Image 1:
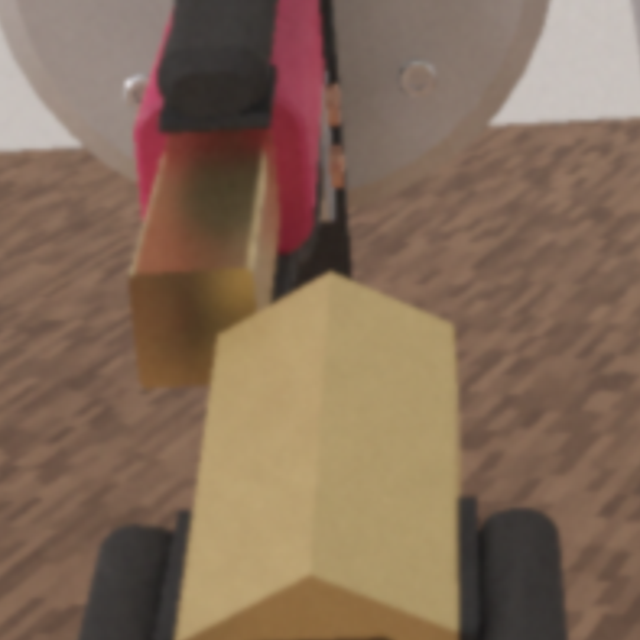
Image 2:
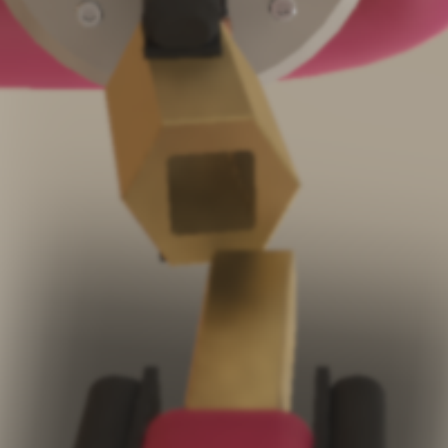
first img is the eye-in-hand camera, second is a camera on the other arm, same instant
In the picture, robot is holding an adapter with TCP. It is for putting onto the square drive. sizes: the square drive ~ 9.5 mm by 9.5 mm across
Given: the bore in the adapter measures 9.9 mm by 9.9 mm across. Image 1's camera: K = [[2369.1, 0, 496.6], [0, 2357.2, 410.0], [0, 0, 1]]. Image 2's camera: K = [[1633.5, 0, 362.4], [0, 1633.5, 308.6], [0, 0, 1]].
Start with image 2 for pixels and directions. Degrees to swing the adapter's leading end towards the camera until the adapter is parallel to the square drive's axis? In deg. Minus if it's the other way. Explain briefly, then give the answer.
Leading end at (212, 193)
30 mm back along its center line: (186, 101)
If it were straight, that would be at (231, 92)
The difference has a component of 14.0 px away from the camera
At about 7.23 px/mm, that's 14.0 / 7.23 = 1.9 mm
Its back end leans asin(1.9 / 30) = 4° that way, so its leading end points towards the camera
Answer: -4

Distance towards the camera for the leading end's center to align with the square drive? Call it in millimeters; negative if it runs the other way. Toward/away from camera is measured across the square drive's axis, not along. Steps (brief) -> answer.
Image 2: leading end at (212, 193), square drive at (254, 286)
Image 1: leading end at (341, 384), square drive at (195, 328)
Let g be the gap along the axis, d the offset away from image 2's camera, and s the offset to the right in image 2
s ≈ -6.2 mm
In image 2 it looks 9.8 mm out along the axis: 0.49 g - 0.87 d - 0.03 s = 9.8
In image 1 it looks 2.1 mm out along the axis: 0.37 g + 0.39 d - 0.84 s = 2.1
Solving: g = 2.0 mm, d = -9.9 mm
Answer: -9.9

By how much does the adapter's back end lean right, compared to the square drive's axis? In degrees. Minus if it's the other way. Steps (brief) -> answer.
Leading end at (212, 193)
30 mm back along its center line: (186, 101)
If it were straight, that would be at (231, 92)
The difference has a component of 42.4 px left
At about 7.83 px/mm, that's 42.4 / 7.83 = 5.4 mm
Its back end leans asin(5.4 / 30) = 10° that way, so its leading end points right
Answer: -10
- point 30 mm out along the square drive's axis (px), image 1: (164, 498)
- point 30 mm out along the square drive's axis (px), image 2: (267, 175)
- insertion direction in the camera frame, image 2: [0.00, 0.49, -0.87]
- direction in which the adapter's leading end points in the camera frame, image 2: [0.19, 0.46, -0.87]
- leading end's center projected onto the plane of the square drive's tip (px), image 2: (210, 200)
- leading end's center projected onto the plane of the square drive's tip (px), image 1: (341, 374)
